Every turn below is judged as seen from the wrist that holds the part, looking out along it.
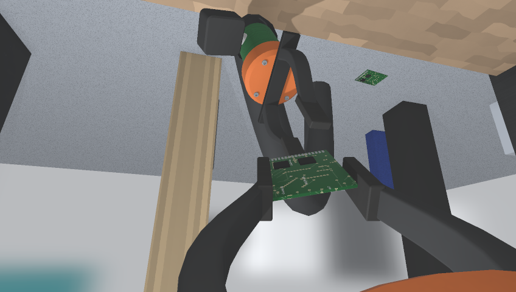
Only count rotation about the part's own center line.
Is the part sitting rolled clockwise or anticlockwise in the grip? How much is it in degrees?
Anticlockwise, 9 degrees

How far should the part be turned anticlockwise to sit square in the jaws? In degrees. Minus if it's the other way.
-9
